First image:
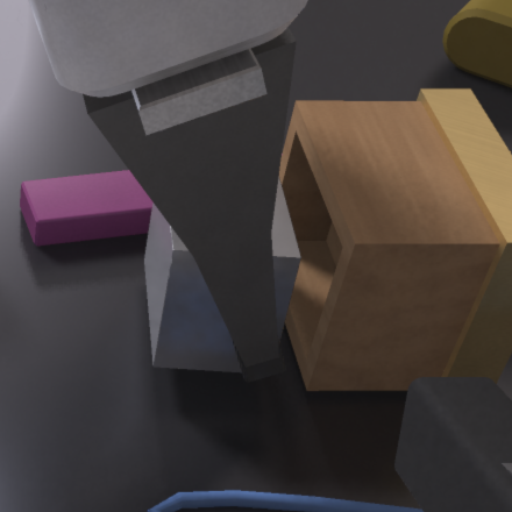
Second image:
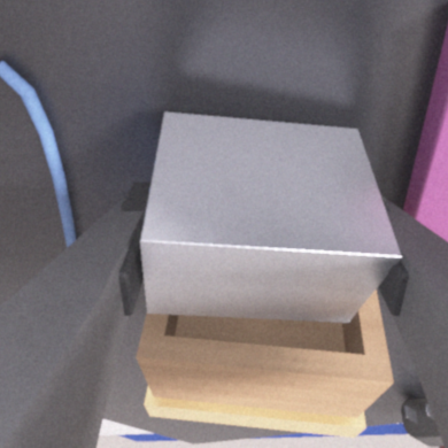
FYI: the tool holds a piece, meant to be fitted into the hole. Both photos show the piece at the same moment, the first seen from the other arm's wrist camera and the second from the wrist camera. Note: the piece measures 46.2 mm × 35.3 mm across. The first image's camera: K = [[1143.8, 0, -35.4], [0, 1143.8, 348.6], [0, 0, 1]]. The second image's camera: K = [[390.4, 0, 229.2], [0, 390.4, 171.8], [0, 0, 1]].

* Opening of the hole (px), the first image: [301, 243]
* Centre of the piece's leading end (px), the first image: [272, 262]
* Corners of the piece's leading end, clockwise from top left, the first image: [274, 156], [301, 257], [271, 374], [249, 267]
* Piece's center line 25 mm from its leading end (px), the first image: [173, 256]
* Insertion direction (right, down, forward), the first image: [1.00, 0.00, 0.03]
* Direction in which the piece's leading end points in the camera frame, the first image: [1.00, 0.07, -0.04]
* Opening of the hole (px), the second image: [265, 275]
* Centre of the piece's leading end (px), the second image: [247, 251]
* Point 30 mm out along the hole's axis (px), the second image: [276, 205]
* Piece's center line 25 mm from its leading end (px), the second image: [264, 188]
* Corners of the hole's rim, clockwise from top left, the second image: [188, 214], [346, 227], [365, 354], [164, 335]
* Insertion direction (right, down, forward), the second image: [-0.02, 0.69, 0.72]
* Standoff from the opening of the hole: 8 mm
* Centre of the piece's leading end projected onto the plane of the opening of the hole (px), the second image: [246, 267]
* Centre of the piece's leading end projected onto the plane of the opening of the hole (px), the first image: [304, 262]

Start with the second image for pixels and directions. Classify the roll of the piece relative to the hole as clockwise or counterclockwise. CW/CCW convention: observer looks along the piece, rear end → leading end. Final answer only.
Counterclockwise

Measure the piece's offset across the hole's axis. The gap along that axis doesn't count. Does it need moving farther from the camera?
No.

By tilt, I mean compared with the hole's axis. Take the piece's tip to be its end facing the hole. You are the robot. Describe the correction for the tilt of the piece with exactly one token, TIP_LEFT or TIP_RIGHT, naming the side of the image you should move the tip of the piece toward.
TIP_RIGHT

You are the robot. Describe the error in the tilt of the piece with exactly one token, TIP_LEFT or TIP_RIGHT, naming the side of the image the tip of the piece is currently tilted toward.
TIP_LEFT

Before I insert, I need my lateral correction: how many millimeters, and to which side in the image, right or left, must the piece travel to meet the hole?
5 mm, right

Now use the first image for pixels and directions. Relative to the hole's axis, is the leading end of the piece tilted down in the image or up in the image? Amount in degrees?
Down, 4 degrees

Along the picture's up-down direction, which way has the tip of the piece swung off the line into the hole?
Downward
